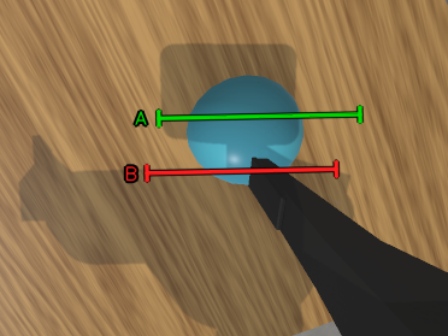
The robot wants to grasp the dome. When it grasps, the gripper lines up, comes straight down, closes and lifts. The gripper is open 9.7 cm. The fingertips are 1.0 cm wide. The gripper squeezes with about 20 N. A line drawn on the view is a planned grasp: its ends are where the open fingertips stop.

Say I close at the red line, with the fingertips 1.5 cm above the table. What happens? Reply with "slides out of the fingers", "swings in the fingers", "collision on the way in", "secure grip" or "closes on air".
slides out of the fingers
